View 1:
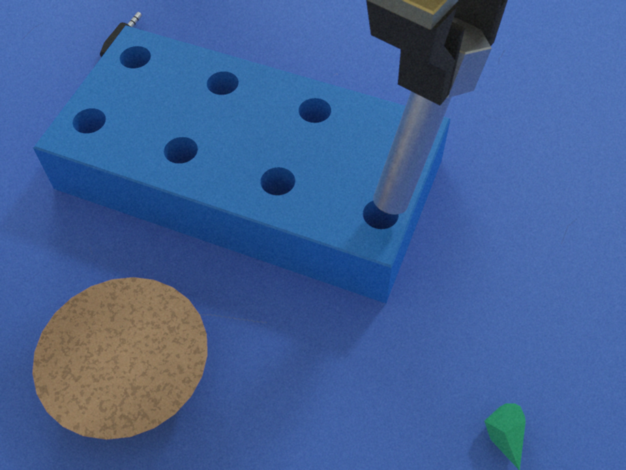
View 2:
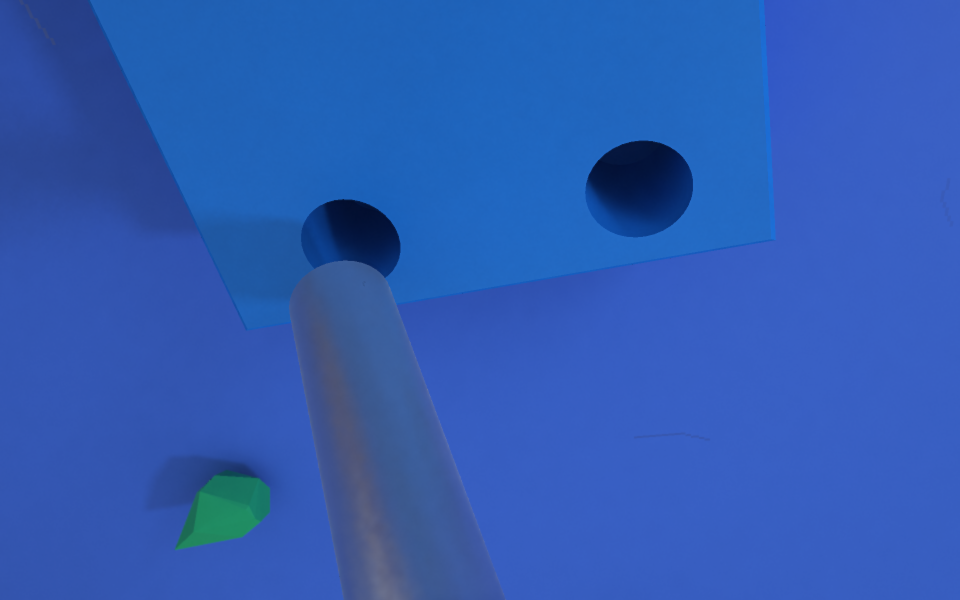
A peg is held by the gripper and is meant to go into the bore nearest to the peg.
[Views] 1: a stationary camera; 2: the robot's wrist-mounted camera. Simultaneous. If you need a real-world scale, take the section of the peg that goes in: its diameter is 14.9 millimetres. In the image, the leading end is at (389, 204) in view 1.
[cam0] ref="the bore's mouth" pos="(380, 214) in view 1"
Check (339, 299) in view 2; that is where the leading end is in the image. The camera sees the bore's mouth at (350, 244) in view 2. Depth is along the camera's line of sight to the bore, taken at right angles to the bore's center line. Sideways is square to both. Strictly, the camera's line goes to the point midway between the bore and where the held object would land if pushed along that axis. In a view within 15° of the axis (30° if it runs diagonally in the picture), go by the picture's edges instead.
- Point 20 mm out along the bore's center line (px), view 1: (383, 186)
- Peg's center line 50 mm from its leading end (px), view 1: (427, 104)
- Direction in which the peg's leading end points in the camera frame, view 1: [-0.22, 0.72, 0.66]
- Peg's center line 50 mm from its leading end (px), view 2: (418, 580)
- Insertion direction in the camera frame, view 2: [0.06, -0.55, 0.83]
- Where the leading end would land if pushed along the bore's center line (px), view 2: (352, 263)
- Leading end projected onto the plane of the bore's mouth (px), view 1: (387, 218)
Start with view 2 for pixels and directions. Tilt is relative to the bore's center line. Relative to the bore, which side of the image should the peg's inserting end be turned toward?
Right
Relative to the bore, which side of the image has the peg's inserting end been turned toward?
Left
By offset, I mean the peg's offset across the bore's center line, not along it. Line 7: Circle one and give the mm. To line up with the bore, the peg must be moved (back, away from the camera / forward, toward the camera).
Forward, toward the camera, 3.2 mm
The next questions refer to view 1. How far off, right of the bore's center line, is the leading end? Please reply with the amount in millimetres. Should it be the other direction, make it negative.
3.1
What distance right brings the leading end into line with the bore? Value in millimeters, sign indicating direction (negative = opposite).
-3.1
